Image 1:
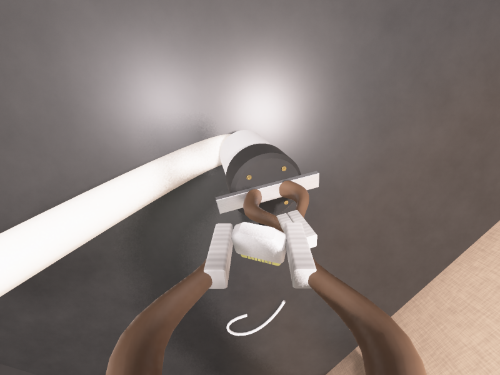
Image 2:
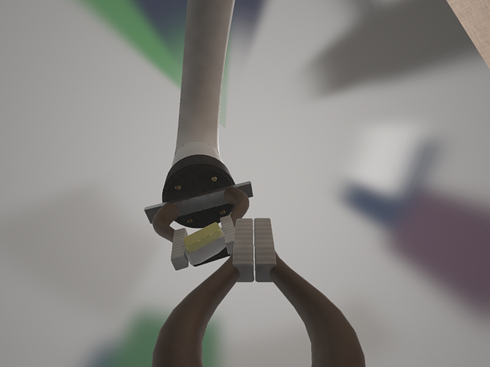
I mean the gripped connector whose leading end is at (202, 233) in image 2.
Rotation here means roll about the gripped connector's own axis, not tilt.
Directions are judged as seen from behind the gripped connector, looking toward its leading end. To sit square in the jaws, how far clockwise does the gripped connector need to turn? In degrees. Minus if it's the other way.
-16
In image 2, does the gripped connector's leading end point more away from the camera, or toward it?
toward
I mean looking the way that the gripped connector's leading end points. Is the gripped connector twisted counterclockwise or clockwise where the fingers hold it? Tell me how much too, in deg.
16 degrees clockwise
